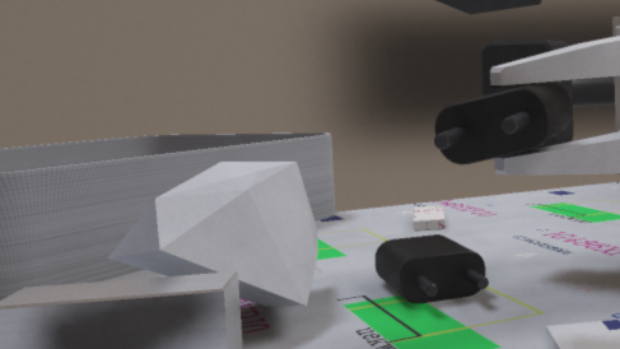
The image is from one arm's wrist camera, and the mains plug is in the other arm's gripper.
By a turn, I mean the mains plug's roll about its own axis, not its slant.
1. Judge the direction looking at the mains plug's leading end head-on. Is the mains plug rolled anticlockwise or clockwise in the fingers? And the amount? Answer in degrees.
anticlockwise, 12°
